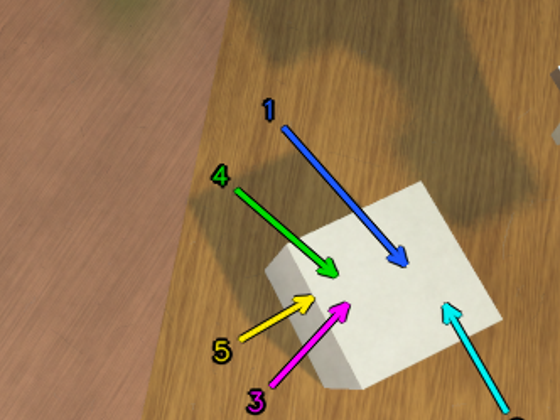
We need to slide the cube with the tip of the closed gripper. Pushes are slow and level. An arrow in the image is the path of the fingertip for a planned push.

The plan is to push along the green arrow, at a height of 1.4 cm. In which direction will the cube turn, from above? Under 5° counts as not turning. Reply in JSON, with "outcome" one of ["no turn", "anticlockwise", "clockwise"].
{"outcome": "no turn"}
